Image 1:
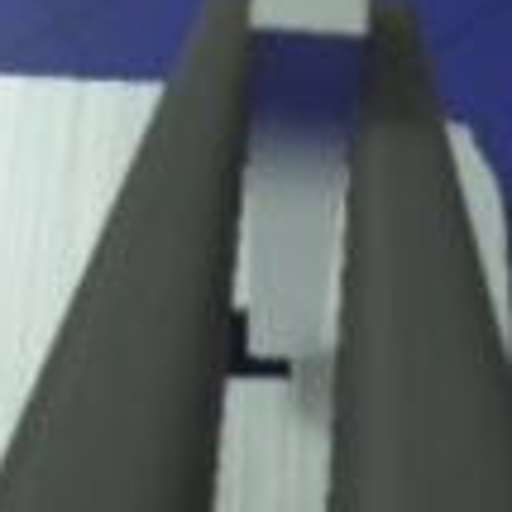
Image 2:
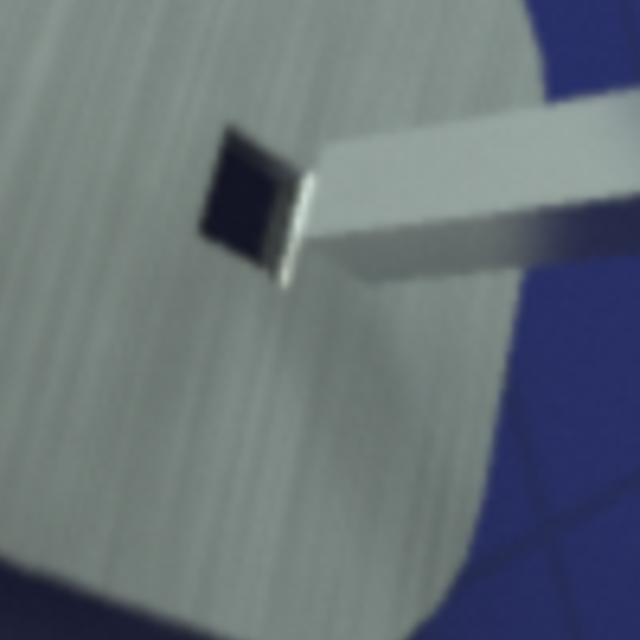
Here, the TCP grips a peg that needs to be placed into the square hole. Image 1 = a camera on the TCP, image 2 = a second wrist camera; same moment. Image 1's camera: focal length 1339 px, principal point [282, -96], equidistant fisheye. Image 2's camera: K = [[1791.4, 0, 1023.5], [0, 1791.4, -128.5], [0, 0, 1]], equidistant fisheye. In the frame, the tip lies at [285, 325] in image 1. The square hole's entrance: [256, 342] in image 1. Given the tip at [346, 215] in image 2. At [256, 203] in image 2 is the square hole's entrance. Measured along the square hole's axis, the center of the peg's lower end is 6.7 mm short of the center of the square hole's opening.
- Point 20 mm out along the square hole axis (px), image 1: [258, 280]
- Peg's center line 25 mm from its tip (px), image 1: [291, 238]
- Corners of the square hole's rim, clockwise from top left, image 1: [221, 306], [294, 309], [293, 378], [218, 375]
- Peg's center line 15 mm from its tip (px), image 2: [500, 193]
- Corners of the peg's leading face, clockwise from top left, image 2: [324, 144], [392, 193], [368, 284], [297, 238]
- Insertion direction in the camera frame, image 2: [-0.90, 0.21, 0.38]
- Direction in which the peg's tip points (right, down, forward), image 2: [-0.90, 0.21, 0.38]
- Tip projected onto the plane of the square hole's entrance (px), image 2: [284, 223]
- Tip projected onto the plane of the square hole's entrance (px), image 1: [283, 344]
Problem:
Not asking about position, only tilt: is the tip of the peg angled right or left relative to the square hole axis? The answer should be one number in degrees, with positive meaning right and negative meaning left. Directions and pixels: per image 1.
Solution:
0
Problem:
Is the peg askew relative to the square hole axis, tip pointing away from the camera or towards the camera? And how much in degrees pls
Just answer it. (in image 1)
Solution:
0 deg
